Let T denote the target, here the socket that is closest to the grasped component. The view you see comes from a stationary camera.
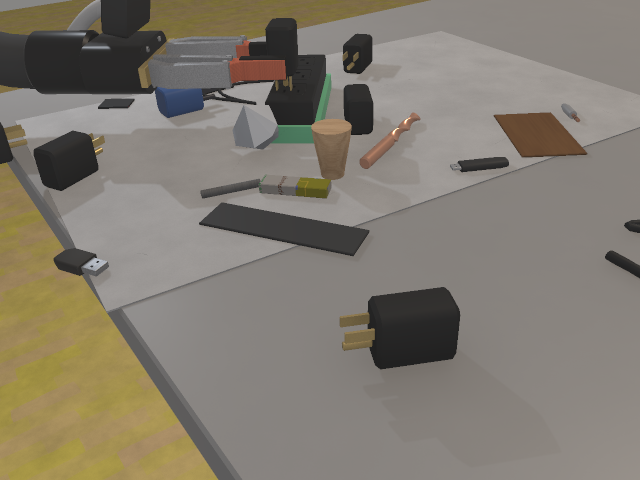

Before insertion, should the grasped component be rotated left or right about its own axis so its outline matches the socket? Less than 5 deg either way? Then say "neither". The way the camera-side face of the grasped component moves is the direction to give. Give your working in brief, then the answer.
Across its tip, its midline runs from [277, 87] to [292, 87]
Matched to the socket, that would run from [277, 87] to [292, 87]
So it's rolled about 0°
Final answer: neither
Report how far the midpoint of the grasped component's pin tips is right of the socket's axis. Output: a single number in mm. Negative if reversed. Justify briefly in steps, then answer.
Tip at [285, 87], socket at [291, 88]
Gap along the axis ≈ 1.3 mm
Pushed straight in, it lands at [285, 89]
Its miss has a component of 6.5 px left
Scale that way ≈ 1.09 px/mm
Offset = 6.5 / 1.09 = 6.0 mm
Final answer: -6.0
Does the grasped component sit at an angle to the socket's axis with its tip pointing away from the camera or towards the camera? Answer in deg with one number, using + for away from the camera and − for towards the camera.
0
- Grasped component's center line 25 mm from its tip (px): [283, 60]
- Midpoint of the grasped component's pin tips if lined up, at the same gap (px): [291, 87]
